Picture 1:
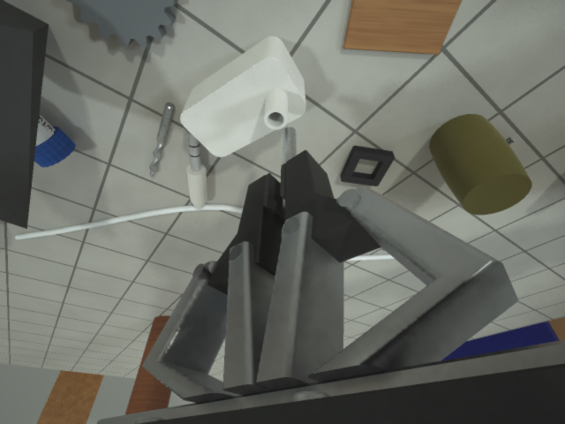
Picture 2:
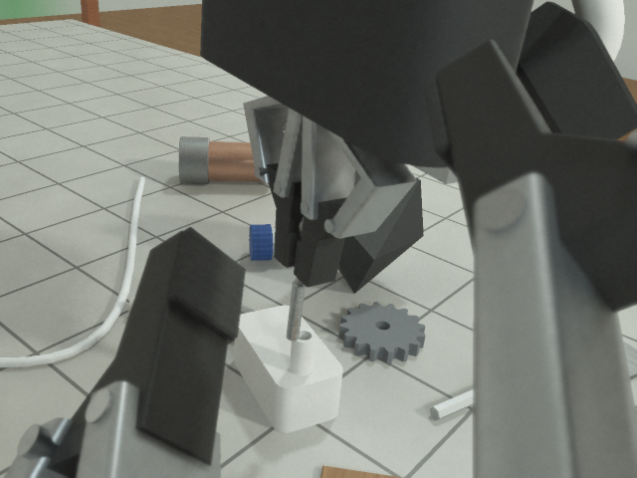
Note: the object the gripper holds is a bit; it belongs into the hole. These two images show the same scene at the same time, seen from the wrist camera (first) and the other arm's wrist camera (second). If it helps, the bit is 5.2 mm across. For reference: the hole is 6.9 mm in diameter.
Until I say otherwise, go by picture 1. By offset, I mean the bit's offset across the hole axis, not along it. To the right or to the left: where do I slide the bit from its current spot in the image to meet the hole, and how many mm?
To the left, 6 mm
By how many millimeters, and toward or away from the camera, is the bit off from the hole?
4 mm away from the camera.
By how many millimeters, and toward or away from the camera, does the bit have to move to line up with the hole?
4 mm toward the camera.
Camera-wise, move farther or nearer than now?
Nearer
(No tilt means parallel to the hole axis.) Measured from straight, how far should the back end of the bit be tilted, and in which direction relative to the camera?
3°, away from the camera
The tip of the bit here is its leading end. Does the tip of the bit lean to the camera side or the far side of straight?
It leans to the far side, by 3°.
